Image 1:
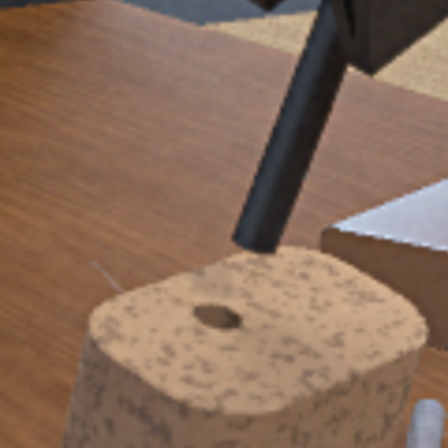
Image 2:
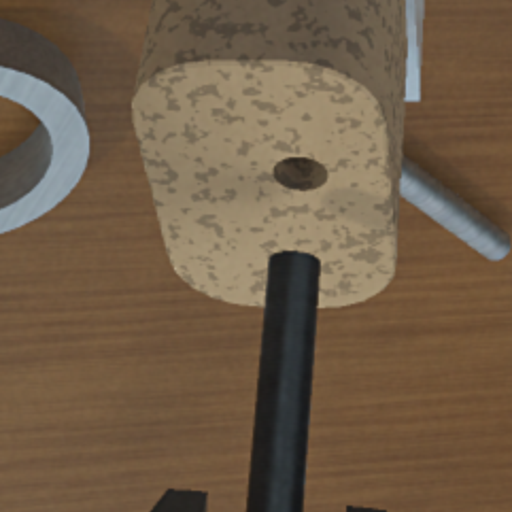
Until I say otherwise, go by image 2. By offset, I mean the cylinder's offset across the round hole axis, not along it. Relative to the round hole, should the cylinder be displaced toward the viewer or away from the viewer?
Toward the viewer
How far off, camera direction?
4 mm too far from the camera.
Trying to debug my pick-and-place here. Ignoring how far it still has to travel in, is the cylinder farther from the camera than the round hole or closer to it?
Farther
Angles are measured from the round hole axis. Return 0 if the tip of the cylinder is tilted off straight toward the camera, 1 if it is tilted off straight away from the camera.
0
